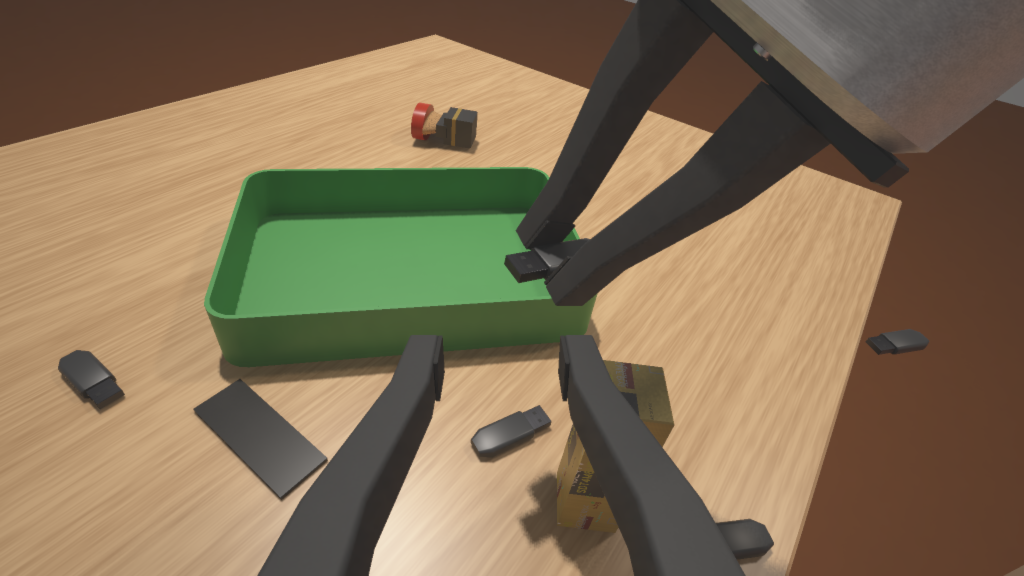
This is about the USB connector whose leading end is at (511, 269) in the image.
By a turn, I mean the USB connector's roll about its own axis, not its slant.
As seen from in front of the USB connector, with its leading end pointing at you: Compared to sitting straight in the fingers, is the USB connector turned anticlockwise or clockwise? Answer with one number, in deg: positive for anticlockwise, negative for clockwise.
13

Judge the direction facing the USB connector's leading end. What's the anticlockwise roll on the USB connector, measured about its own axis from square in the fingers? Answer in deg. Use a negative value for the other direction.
13

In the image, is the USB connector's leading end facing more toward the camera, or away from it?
toward
